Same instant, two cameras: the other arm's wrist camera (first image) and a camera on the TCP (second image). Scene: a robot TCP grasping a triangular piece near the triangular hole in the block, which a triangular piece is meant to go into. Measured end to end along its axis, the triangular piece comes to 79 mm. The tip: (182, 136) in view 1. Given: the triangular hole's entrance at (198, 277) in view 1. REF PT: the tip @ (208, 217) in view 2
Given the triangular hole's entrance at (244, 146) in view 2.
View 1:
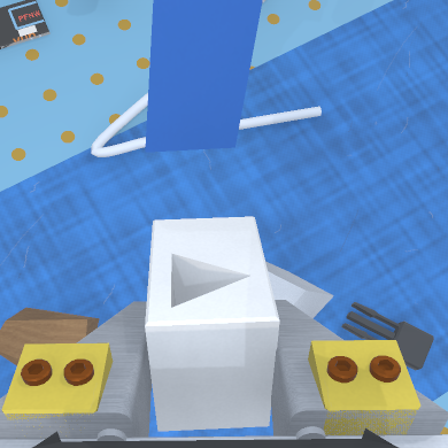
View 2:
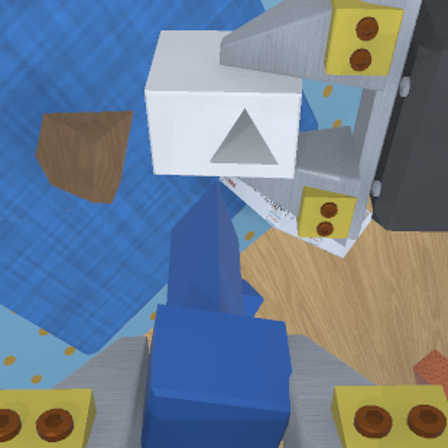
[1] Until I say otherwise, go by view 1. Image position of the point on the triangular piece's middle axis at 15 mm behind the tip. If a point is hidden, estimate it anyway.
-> (191, 60)

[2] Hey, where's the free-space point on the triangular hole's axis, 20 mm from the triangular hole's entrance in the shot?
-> (195, 199)

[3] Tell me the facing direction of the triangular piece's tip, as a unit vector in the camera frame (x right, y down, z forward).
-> [-0.13, 0.71, 0.70]

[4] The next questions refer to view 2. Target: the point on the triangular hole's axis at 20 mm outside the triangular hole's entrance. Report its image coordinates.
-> (240, 188)

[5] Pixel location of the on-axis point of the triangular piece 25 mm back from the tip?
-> (209, 272)

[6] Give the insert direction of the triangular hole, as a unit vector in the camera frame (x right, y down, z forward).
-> [0.10, -0.80, 0.60]

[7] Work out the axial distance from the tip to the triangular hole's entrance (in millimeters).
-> 30

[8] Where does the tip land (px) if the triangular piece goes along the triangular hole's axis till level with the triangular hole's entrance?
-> (217, 151)

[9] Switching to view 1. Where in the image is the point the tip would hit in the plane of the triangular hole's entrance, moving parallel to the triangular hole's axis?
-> (188, 259)

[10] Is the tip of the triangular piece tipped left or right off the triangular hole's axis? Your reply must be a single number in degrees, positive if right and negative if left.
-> -8

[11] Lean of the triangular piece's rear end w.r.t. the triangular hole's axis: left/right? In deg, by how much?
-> 8° right

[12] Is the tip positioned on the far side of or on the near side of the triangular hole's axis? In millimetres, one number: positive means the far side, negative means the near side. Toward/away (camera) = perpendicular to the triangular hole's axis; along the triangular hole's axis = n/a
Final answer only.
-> 8

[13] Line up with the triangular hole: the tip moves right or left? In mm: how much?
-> 2 mm right

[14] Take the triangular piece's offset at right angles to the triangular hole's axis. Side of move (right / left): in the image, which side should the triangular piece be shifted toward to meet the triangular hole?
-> Right

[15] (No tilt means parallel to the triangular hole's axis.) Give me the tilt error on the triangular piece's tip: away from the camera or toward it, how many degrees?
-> Away from the camera, 6°

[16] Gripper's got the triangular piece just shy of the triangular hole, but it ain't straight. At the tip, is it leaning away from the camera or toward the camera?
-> Away

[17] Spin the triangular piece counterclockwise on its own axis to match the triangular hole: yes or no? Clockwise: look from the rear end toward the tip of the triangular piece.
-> Yes

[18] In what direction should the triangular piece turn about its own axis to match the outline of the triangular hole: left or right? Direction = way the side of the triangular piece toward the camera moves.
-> Right
